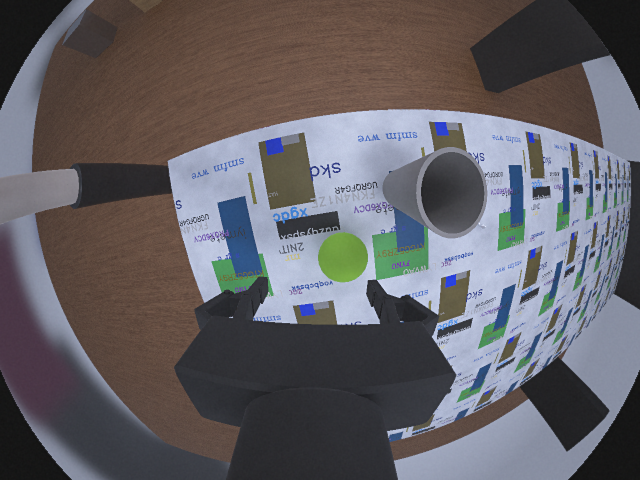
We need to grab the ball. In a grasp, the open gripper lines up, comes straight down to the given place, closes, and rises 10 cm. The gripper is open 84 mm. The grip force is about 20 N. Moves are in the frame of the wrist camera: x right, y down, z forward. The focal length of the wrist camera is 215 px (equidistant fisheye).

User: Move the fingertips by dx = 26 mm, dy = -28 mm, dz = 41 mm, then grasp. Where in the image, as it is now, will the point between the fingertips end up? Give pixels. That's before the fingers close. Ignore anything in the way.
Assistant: [343, 251]

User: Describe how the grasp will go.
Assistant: It's held firmly, and lifts cleanly.

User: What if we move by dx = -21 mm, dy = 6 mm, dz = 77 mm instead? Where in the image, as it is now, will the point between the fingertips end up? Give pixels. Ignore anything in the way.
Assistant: [300, 277]

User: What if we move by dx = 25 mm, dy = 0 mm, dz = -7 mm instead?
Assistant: [347, 288]

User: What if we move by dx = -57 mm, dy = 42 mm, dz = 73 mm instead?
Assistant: [271, 305]

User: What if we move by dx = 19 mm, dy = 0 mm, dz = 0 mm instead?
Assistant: [340, 286]
